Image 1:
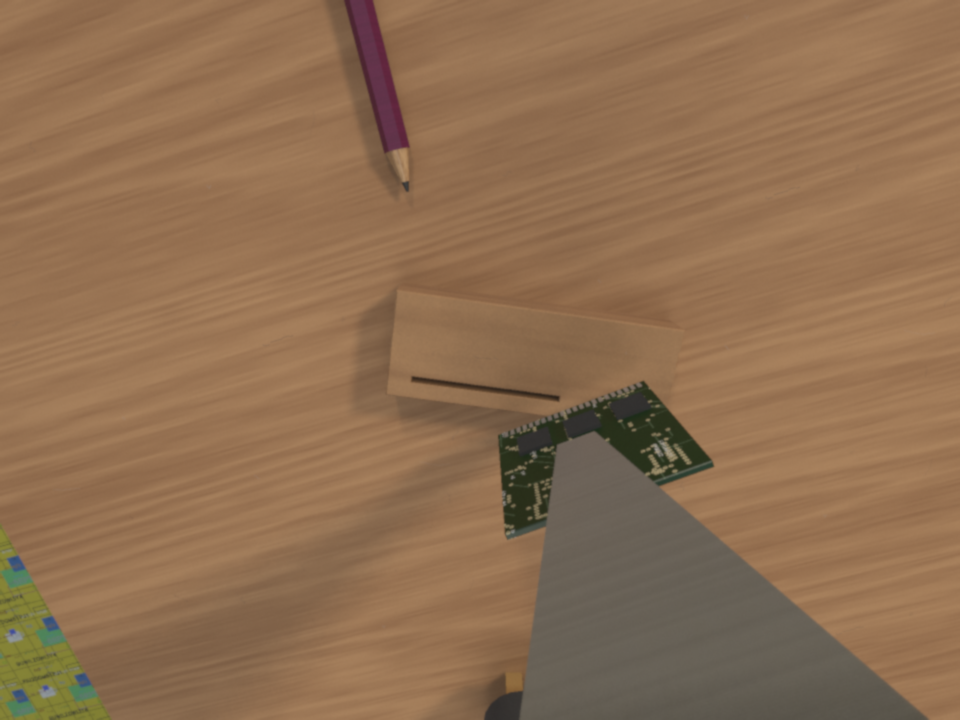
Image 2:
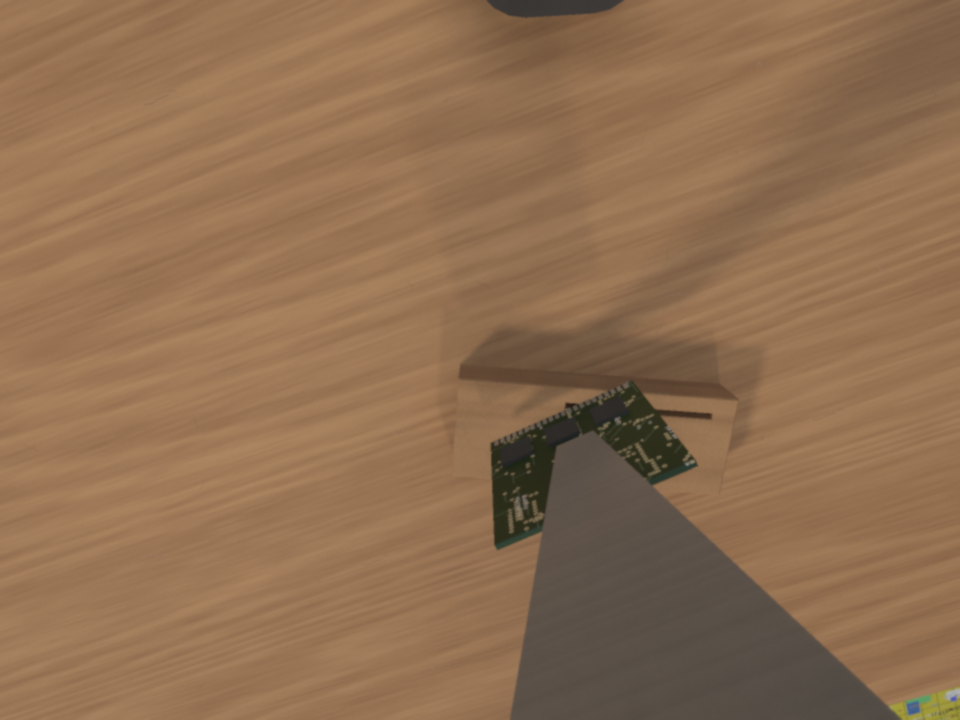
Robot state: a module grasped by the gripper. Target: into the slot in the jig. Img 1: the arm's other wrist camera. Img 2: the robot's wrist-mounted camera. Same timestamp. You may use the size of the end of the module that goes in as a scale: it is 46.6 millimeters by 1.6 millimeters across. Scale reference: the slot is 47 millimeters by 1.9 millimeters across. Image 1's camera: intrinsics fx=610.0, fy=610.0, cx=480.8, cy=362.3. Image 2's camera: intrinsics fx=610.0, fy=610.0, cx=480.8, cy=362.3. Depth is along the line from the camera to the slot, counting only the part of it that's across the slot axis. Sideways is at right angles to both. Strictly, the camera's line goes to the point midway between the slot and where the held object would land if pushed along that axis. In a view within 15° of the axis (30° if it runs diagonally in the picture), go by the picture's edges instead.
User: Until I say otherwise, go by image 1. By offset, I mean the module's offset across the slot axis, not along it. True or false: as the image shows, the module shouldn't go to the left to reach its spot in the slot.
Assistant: False
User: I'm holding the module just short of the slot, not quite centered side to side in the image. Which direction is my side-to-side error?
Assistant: Rightward.
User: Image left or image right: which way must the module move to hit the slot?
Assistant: Image left
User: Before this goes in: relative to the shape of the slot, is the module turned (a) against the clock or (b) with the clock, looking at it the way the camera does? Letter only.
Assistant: a
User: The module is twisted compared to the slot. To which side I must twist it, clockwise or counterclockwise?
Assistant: Clockwise
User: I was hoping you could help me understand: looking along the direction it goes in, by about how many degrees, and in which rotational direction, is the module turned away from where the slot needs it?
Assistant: 30° counterclockwise
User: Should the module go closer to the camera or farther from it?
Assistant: Closer
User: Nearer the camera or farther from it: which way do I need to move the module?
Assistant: Nearer the camera.
